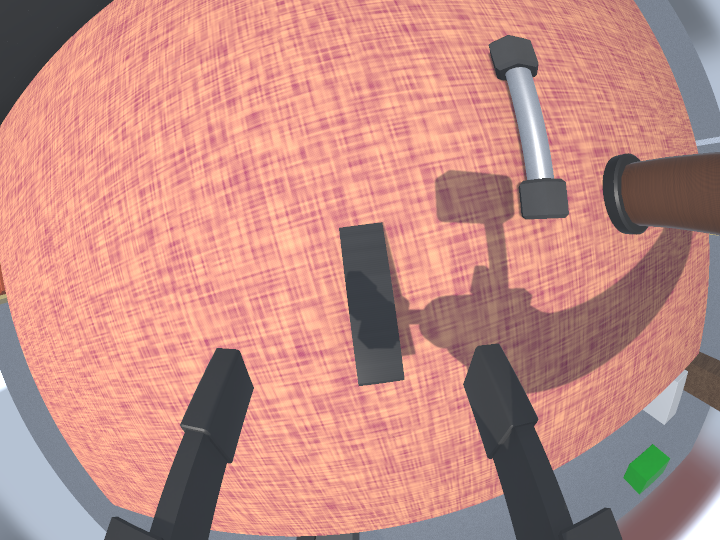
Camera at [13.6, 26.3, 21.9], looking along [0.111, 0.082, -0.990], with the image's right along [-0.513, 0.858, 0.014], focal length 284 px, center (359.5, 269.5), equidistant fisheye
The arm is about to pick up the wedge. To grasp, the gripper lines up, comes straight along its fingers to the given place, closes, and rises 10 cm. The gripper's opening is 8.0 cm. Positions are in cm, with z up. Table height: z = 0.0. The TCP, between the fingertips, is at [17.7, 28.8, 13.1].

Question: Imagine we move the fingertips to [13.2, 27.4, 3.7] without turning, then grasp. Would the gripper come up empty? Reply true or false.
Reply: true
